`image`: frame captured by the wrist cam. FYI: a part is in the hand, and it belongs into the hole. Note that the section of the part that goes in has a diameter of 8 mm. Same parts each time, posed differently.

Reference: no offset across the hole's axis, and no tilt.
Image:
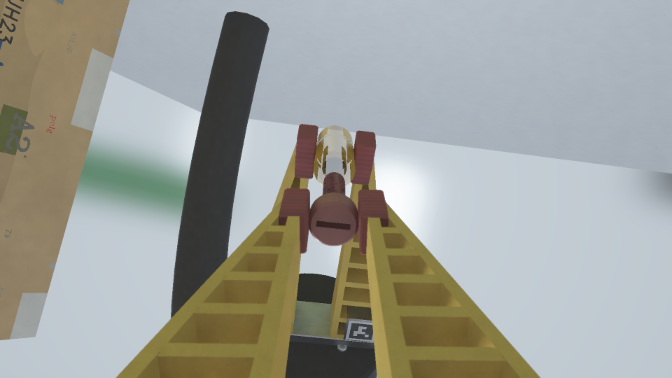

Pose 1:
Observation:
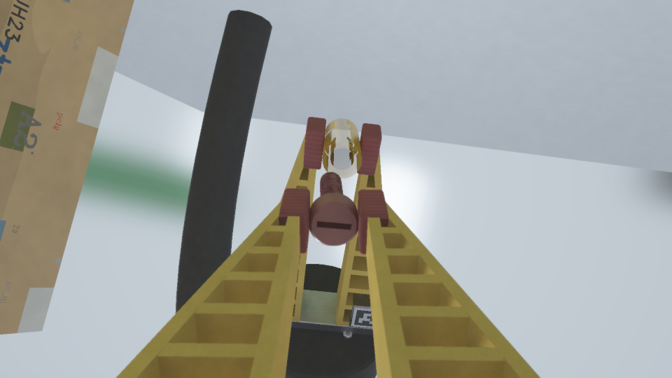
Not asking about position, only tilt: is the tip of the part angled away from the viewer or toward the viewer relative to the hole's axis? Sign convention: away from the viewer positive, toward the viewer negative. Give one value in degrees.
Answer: -0.3
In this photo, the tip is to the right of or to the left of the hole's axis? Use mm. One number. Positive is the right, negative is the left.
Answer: -4.4
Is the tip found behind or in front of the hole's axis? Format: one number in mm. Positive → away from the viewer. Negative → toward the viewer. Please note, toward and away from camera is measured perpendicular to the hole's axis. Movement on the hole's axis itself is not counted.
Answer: +0.2
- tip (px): (330, 181)
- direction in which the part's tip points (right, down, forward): [-0.04, -0.40, 0.91]

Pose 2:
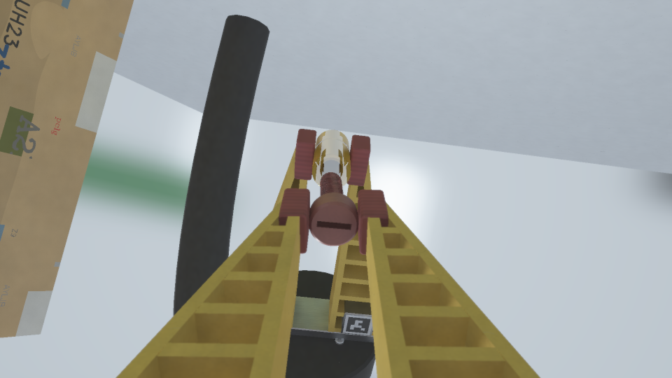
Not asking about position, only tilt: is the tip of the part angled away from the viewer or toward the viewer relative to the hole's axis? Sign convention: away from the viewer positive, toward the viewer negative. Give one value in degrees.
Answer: 0.0
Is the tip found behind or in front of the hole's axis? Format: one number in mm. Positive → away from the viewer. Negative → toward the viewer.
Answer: -5.5
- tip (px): (330, 181)
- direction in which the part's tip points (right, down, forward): [-0.04, -0.40, 0.92]

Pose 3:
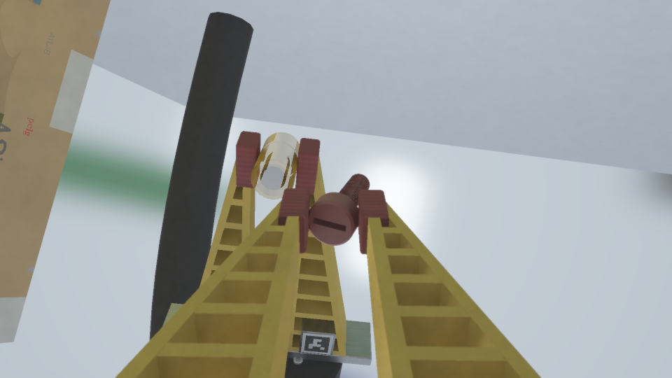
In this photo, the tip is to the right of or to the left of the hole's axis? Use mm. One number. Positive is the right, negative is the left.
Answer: +31.7
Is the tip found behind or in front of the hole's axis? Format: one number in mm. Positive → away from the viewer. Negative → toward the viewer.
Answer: -3.8
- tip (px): (359, 183)
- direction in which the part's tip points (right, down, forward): [0.31, -0.37, 0.87]
